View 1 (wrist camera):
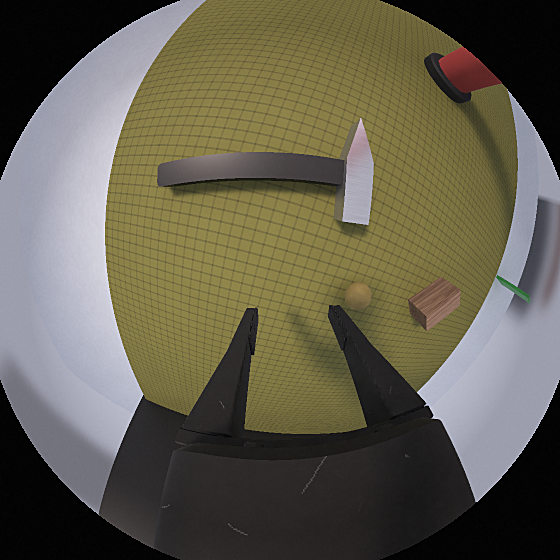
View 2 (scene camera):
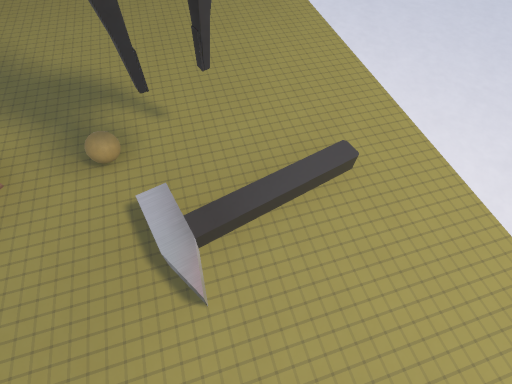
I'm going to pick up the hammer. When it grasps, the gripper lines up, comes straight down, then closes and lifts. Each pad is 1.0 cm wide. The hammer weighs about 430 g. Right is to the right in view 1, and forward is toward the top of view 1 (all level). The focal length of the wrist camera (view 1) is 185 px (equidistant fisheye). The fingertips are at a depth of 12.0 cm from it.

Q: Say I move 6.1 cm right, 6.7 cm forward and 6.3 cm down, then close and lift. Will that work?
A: Yes.

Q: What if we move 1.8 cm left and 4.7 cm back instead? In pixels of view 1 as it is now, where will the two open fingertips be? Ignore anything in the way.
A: (239, 359) and (297, 359)

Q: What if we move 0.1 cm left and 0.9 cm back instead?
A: (257, 324) and (325, 322)

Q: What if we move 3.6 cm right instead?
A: (312, 312) and (374, 308)

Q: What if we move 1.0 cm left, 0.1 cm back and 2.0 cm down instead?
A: (247, 299) and (309, 298)
